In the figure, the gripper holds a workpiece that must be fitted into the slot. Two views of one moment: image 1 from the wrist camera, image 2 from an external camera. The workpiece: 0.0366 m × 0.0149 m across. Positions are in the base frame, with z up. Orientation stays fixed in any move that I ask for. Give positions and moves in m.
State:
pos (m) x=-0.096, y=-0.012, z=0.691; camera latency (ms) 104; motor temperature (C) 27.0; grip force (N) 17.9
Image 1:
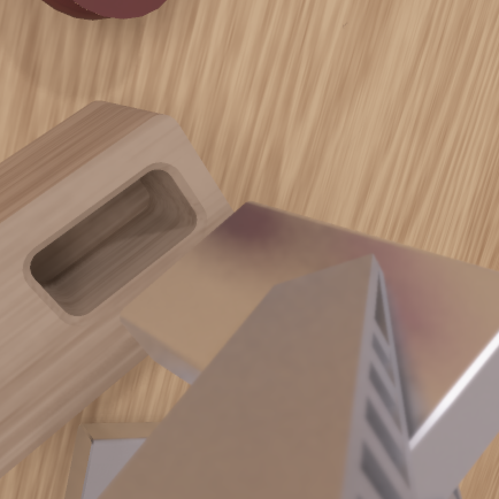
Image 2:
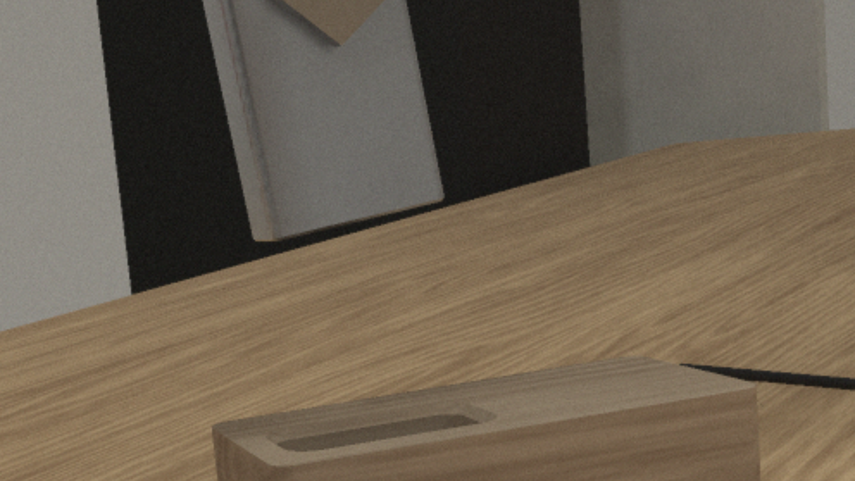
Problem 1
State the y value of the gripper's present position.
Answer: -0.012 m
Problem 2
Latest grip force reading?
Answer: 17.9 N
